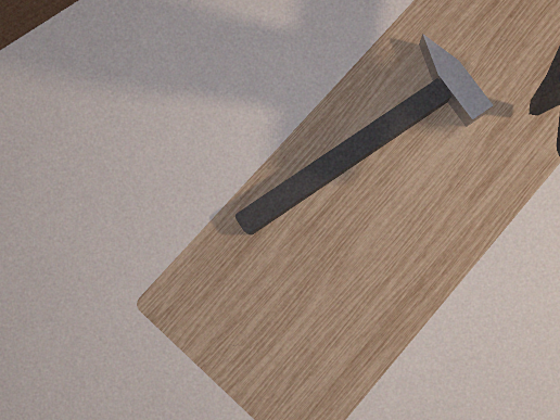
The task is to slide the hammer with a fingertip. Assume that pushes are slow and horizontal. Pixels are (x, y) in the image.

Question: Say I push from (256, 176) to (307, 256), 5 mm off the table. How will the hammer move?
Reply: It slides, and turns counterclockwise by about 20° (seen from above).
